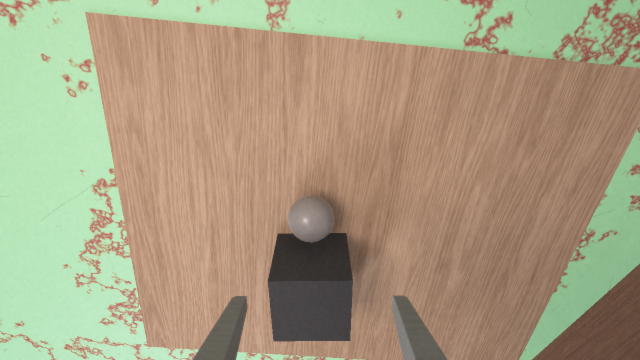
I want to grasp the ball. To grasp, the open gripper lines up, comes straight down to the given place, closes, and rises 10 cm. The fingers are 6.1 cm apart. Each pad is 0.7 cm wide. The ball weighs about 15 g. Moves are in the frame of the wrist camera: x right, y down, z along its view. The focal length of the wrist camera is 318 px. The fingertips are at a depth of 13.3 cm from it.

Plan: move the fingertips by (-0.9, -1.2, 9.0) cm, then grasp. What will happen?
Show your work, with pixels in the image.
Open fingertips: (264, 235) and (350, 235)
Their height above the table: 4.5 cm
Way in: clear.
Between the pads: nothing. They close 0.9 cm short of it.
Answer: The fingers miss it, and close on air.

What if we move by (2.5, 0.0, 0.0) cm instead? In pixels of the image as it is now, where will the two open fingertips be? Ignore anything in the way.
(306, 301) and (452, 300)

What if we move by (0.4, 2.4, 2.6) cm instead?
(267, 329) and (388, 329)

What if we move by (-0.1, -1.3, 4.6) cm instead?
(264, 247) and (372, 246)

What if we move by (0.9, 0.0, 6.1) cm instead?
(284, 263) and (384, 263)

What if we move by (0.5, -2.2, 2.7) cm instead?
(270, 237) and (390, 236)

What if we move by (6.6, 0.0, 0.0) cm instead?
(404, 301) and (549, 300)

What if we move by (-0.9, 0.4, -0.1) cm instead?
(224, 312) and (371, 312)

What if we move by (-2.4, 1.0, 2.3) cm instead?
(209, 304) and (332, 303)
